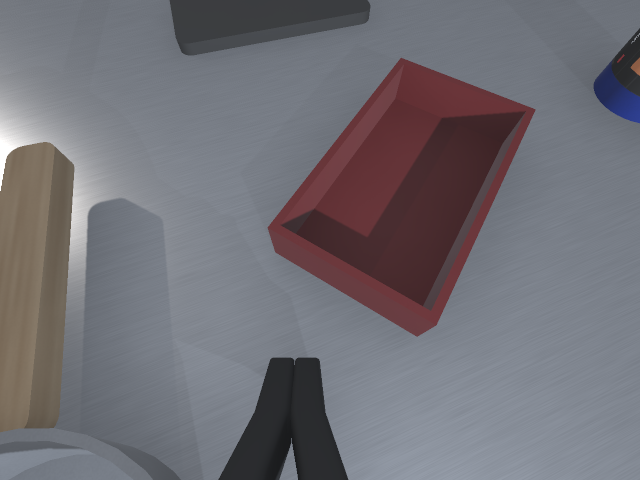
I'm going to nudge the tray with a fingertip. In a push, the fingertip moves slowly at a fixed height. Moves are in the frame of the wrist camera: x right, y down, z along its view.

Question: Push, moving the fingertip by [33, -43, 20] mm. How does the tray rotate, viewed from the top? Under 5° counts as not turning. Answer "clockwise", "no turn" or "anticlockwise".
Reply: no turn

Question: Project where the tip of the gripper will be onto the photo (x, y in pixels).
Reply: [369, 267]

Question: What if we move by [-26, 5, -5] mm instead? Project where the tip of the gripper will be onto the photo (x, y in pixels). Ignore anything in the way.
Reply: [228, 394]

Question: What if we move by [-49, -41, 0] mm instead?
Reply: [176, 274]

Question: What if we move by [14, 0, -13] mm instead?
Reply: [329, 390]
